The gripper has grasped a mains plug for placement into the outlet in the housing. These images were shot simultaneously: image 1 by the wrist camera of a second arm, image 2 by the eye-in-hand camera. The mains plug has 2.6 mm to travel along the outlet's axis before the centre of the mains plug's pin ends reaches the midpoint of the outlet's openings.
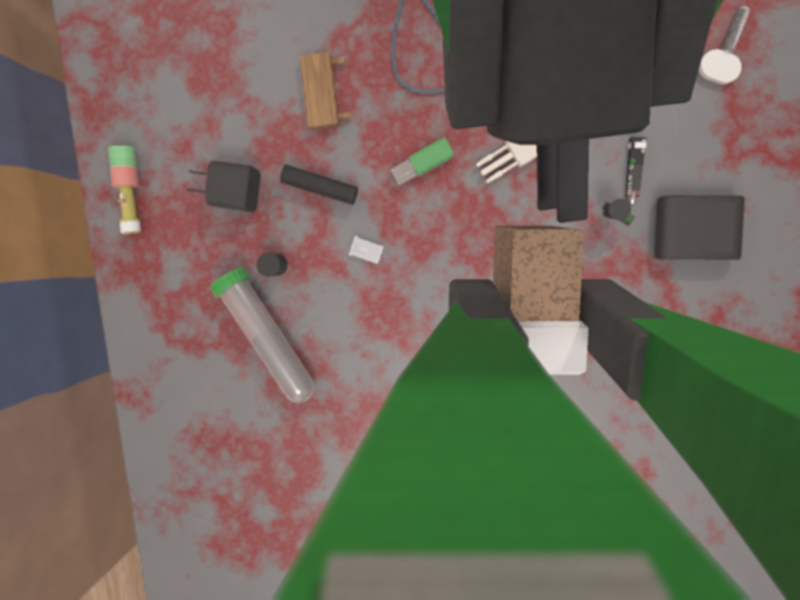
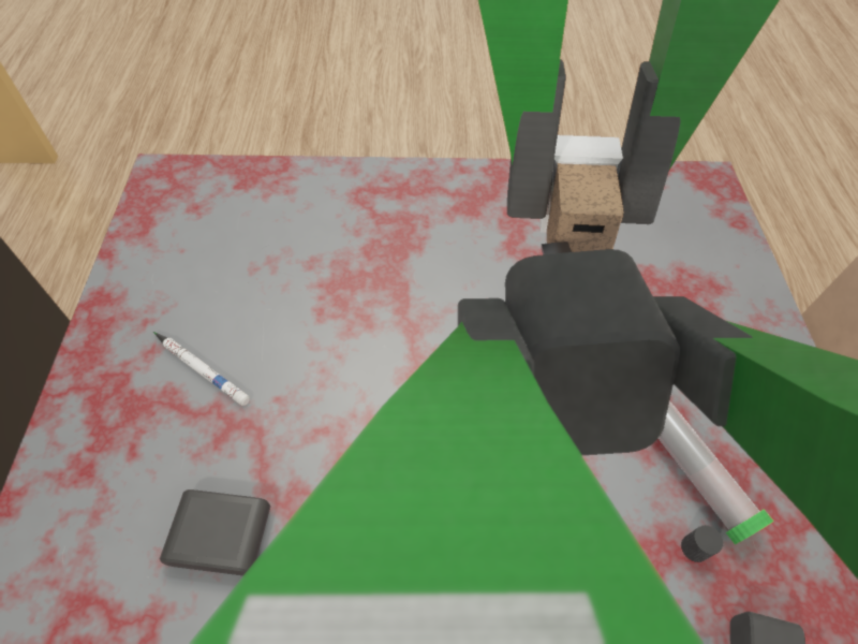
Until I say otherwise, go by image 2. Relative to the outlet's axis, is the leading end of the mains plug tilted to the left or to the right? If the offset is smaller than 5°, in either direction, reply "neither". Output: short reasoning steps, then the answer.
Leading end at [553, 266]
30 mm back along its center line: [578, 345]
If it were straight, that would be at [557, 365]
The difference has a component of 22.1 px to the right
At about 4.92 px/mm, that's 22.1 / 4.92 = 4.5 mm
Its rear end leans asin(4.5 / 30) = 9° that way, so its leading end points to the left
Answer: Left
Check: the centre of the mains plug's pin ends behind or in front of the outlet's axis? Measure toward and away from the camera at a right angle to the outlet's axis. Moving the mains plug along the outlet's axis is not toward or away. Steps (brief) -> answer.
Image 2: leading end at [553, 266], outlet at [583, 248]
Image 1: leading end at [561, 214], outlet at [535, 227]
Let g be the gap along the axis, d the offset away from image 2's camera, and s the offset to the right in image 2
s ≈ -7.5 mm
In image 2 it looks 3.5 mm out along the axis: 0.68 g + 0.73 d + 0.03 s = 3.5
In image 1 it looks 2.9 mm out along the axis: 1.0 g + 0.03 d - 0.02 s = 2.9
Solving: g = 2.7 mm, d = 2.6 mm
Answer: Behind
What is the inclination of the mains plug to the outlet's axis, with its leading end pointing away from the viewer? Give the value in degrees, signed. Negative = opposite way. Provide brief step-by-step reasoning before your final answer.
Leading end at [553, 266]
30 mm back along its center line: [578, 345]
If it were straight, that would be at [557, 365]
The difference has a component of 15.9 px toward the viewer
At about 2.92 px/mm, that's 15.9 / 2.92 = 5.4 mm
Its rear end leans asin(5.4 / 30) = 10° that way, so its leading end points away from the viewer
Answer: 10
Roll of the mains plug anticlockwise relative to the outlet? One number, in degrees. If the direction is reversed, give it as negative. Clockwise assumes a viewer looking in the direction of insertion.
5
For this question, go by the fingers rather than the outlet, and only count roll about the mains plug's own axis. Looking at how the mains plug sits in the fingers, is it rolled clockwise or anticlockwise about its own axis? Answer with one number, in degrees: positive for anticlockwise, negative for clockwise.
5
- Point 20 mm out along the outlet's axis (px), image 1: [539, 132]
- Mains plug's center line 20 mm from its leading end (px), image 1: [561, 122]
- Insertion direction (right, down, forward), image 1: [0.00, 0.99, 0.17]
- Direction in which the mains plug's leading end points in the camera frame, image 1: [0.11, 0.92, 0.37]
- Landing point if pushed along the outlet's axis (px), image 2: [552, 259]
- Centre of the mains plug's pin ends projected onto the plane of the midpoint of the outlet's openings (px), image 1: [560, 226]
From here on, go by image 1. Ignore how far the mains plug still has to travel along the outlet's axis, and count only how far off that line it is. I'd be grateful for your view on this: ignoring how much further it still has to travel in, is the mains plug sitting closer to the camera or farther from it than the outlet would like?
farther
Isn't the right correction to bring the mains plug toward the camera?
Yes
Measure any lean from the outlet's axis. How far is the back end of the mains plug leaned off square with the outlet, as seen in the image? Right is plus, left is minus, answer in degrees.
-3°
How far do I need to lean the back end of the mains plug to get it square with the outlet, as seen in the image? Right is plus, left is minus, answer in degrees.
3°
